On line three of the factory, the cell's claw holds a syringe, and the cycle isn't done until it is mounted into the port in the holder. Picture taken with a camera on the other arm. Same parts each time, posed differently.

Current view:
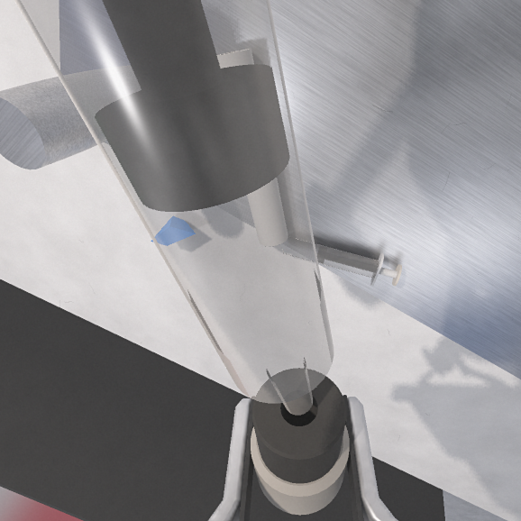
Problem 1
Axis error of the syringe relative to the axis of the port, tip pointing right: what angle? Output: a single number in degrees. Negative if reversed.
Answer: 10
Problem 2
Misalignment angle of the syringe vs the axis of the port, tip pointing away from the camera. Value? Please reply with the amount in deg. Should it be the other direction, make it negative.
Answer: 0
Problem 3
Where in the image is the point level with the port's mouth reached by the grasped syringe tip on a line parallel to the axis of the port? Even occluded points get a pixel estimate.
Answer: (298,407)

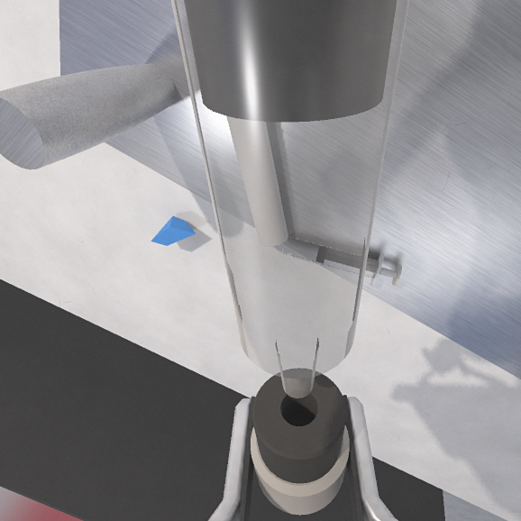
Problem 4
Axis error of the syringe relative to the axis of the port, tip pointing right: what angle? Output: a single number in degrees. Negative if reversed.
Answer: 0
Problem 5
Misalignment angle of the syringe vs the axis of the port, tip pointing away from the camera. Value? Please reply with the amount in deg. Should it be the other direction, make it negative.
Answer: 0
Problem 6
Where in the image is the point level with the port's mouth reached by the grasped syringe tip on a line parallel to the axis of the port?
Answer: (298,407)

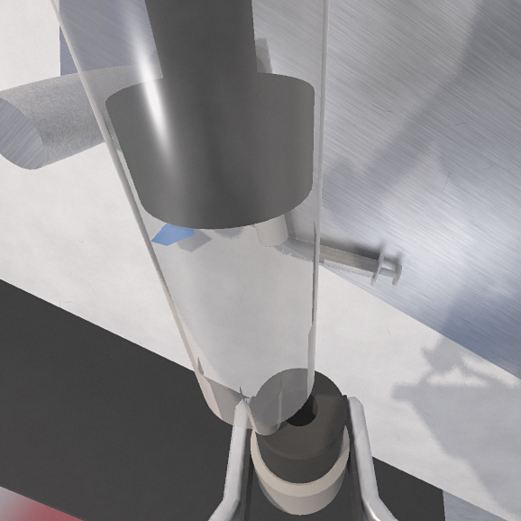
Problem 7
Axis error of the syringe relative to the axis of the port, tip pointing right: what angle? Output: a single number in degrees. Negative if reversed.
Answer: 0
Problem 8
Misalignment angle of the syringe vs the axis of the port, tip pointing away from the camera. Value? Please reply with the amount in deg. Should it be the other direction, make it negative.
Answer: 0
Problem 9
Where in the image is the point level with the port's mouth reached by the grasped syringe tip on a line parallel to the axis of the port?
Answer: (267,425)

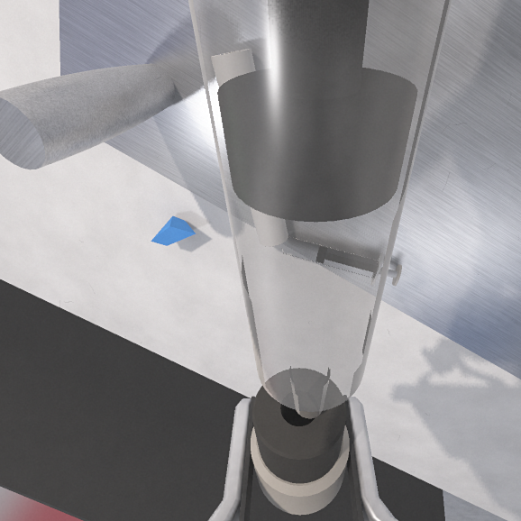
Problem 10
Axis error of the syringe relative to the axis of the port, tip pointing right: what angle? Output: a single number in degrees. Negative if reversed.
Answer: 0
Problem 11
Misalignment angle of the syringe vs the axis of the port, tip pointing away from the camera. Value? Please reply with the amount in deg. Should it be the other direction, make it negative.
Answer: 2
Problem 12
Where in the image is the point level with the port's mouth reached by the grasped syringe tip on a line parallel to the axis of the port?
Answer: (309,410)
